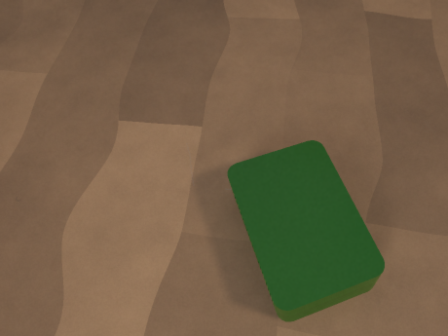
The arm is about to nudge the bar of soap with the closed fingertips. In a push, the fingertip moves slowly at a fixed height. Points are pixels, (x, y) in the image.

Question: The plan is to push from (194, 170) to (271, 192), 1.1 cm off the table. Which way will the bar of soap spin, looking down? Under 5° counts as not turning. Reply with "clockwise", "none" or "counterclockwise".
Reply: clockwise
